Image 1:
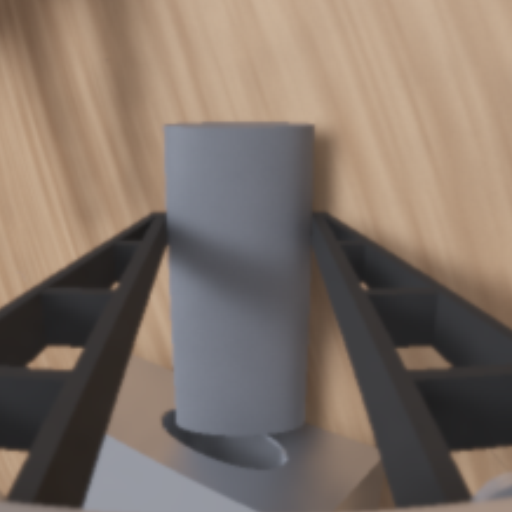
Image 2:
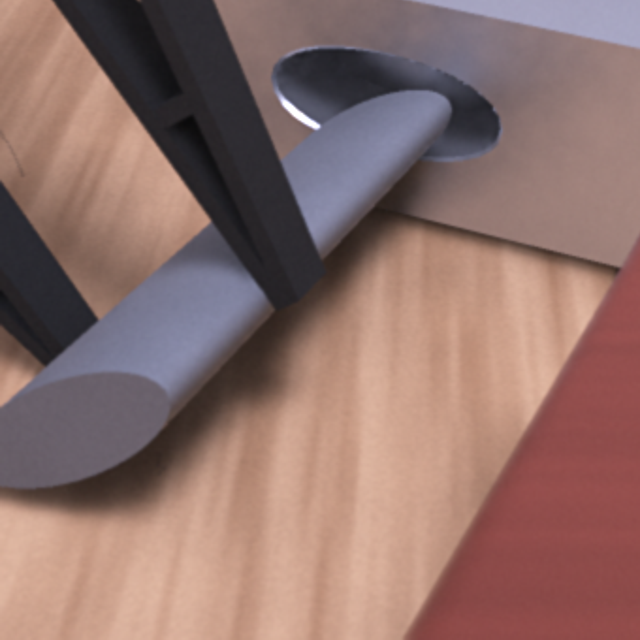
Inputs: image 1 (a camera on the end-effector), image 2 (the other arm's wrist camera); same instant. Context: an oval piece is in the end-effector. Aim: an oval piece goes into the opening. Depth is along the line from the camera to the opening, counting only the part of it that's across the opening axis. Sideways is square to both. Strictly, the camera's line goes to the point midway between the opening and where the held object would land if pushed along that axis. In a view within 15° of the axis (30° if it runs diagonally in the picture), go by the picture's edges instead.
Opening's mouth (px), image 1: [220, 437]
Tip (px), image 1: [240, 422]
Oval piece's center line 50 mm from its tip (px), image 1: [239, 252]
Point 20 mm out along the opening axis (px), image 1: [219, 374]
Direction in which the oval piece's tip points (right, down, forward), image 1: [0.01, 0.96, 0.26]
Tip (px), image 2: [367, 141]
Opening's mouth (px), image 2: [384, 104]
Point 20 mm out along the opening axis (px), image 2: [328, 156]
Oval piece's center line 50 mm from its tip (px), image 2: [207, 295]
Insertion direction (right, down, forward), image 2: [0.31, -0.44, 0.84]
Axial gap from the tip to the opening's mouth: 2.1 mm
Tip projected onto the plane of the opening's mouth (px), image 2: [373, 136]
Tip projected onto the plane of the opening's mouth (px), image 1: [240, 429]

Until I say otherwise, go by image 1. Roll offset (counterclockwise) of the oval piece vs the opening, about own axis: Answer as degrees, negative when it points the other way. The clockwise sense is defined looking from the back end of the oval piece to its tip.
37.2

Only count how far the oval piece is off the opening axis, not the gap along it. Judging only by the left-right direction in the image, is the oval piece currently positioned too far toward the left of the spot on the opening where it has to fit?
No

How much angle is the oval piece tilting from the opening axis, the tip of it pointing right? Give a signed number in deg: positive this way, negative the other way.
0.2

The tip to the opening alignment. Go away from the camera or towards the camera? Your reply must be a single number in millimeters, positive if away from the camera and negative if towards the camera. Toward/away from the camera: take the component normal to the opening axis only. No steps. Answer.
-3.9

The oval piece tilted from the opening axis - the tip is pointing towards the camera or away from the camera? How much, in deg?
Towards, 0.2°
